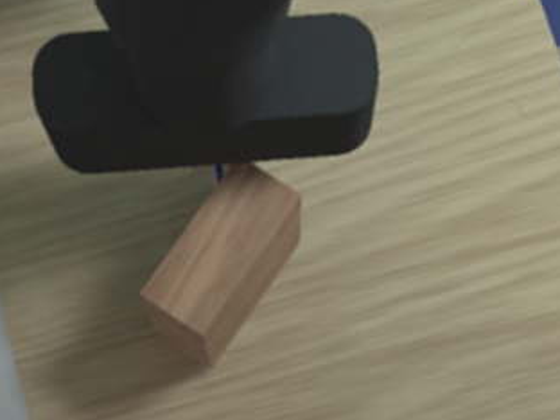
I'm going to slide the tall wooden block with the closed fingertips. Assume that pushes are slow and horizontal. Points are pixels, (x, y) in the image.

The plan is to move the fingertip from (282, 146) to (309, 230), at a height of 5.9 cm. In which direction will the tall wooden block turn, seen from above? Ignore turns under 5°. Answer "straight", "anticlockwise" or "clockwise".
clockwise
